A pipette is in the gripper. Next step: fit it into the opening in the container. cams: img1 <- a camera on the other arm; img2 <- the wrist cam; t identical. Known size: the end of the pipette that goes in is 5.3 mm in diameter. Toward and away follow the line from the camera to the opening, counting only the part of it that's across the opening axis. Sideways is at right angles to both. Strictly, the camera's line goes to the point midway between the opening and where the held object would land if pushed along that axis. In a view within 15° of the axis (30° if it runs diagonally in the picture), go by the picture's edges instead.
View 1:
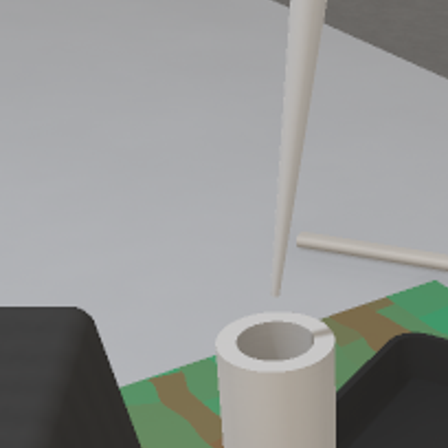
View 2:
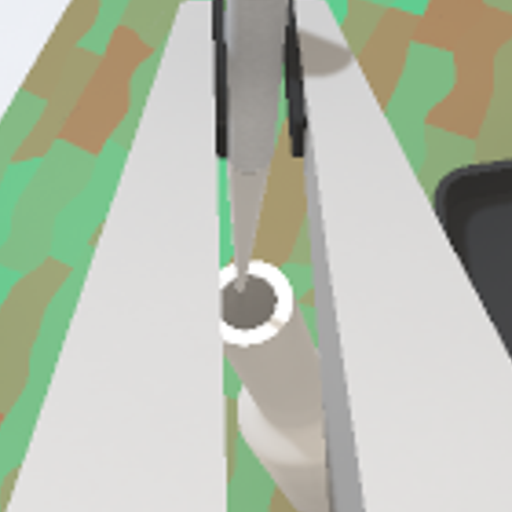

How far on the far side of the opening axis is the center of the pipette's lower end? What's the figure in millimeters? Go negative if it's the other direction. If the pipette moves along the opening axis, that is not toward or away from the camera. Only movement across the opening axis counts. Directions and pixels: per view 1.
-0.1
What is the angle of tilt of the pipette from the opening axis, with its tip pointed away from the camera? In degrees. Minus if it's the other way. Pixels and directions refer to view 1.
-7
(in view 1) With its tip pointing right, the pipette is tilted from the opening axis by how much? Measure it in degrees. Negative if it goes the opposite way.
-9
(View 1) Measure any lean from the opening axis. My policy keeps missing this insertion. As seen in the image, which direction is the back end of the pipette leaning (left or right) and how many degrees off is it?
Right, 9 degrees
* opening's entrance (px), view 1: (275,340)
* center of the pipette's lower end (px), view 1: (274,295)
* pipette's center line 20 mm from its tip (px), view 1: (294,128)
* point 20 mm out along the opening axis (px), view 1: (268,186)
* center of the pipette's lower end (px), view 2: (240,289)
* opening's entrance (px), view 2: (247,302)
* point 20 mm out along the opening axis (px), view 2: (223,255)
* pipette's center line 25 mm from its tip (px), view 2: (243,233)
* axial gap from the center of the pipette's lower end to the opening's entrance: 6.3 mm
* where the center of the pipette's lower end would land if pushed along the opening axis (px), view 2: (247,303)
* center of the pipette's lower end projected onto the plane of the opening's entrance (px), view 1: (277,341)
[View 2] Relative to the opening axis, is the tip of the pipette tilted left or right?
left
